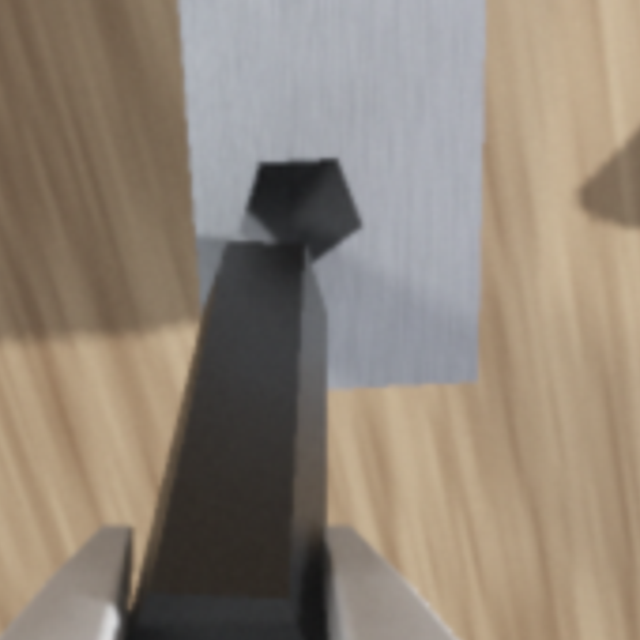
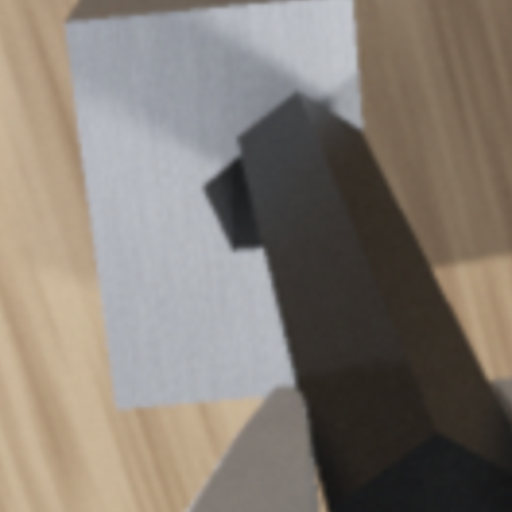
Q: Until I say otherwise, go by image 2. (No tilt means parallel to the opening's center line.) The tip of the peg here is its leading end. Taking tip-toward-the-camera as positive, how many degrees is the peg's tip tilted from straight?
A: 3 degrees
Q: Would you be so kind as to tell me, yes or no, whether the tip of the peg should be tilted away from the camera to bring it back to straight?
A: Yes
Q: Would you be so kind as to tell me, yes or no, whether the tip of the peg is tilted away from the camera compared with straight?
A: No
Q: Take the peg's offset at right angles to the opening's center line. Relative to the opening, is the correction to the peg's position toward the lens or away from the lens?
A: Away from the lens
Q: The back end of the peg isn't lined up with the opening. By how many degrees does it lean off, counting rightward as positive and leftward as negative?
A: +5°
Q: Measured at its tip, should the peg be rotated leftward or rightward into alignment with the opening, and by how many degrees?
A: Rightward, 5°
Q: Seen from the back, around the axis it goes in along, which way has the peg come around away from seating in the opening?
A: Clockwise
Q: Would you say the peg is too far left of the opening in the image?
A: No
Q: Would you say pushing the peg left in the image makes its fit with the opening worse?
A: No
